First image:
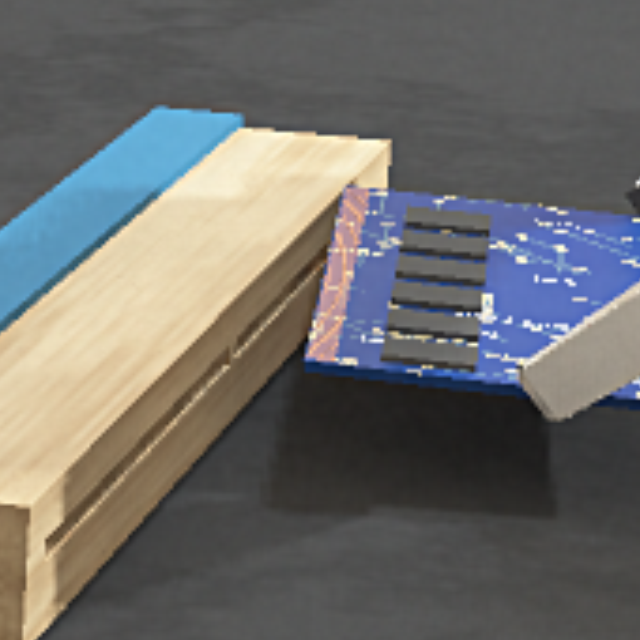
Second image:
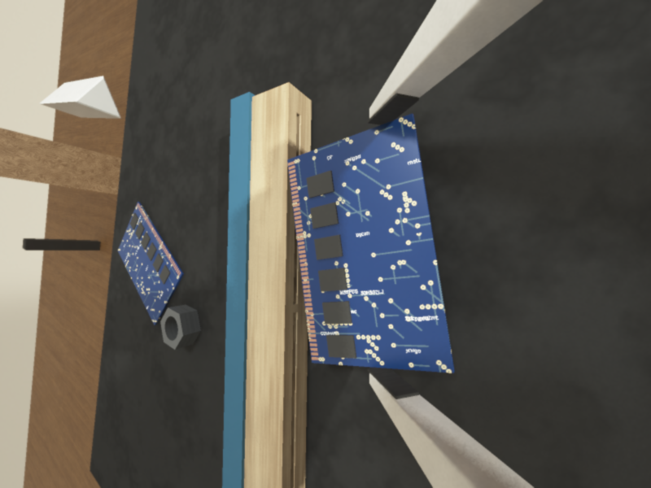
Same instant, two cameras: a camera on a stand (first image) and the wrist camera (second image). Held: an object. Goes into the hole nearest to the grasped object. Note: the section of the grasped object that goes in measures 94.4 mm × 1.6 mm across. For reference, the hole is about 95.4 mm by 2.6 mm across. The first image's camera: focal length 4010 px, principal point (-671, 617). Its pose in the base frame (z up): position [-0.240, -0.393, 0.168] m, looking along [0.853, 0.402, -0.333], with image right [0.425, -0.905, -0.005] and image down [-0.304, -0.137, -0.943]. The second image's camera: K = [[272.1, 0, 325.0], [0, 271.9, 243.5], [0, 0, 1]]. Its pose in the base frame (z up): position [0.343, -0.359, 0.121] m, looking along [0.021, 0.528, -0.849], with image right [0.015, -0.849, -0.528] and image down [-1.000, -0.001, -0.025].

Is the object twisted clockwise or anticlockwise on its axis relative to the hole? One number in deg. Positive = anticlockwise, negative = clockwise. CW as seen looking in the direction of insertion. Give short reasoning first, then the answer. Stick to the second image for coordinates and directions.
Across its leading end, its midline runs from (288, 165) to (311, 356)
Matched to the hole, that would run from (289, 165) to (310, 357)
So it's rolled about 1° anticlockwise
Final answer: +1
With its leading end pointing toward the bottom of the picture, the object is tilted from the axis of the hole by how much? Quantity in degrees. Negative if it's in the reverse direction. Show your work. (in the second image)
Leading end at (299, 258)
50 mm back along its center line: (408, 242)
If it were straight, that would be at (408, 262)
The difference has a component of 19.7 px toward the top of the picture
At about 2.68 px/mm, that's 19.7 / 2.68 = 7.4 mm
Its tail end leans asin(7.4 / 50) = 9° that way, so its leading end points toward the bottom of the picture
Final answer: +9
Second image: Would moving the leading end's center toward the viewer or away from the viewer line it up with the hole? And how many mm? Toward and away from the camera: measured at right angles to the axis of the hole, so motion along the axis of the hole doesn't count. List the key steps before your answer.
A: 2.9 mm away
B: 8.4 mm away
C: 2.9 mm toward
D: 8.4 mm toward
The second image: leading end at (299, 258), hole at (297, 208)
The first image: leading end at (324, 271), hole at (308, 271)
Let g be the gap along the axis, d the offset away from the second image's camera, and s the offset downward in the second image
s ≈ 24.2 mm
In the second image it looks -1.0 mm out along the axis: 0.79 g + 0.6 d - 0.07 s = -1.0
In the first image it looks -0.2 mm across the axis (down is positive): 0.95 d + 0.32 s = -0.2
Solving: g = 7.2 mm, d = -8.4 mm
Final answer: B
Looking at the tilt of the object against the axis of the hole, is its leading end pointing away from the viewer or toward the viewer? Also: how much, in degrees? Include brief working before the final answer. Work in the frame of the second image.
If it were straight, the object would be seen about 53° from end-on
It's seen about 56° from end-on
Its tail end leans 56 - 53 = 3° away from the viewer, so its leading end points toward the viewer
Final answer: Toward, 3°
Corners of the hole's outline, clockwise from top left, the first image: (370, 198), (369, 214), (238, 354), (239, 336)
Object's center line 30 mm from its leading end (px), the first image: (536, 295)
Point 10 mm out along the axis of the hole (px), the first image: (374, 278)
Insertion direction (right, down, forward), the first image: [-0.91, -0.14, 0.40]
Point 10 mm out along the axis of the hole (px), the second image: (313, 206)
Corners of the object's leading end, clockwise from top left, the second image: (287, 164), (289, 165), (312, 356), (310, 357)
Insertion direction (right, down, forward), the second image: [-0.85, 0.00, 0.53]
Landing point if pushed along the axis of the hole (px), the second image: (287, 257)
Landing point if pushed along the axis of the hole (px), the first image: (275, 266)
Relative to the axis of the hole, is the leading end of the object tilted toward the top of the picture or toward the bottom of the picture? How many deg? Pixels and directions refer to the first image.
0°
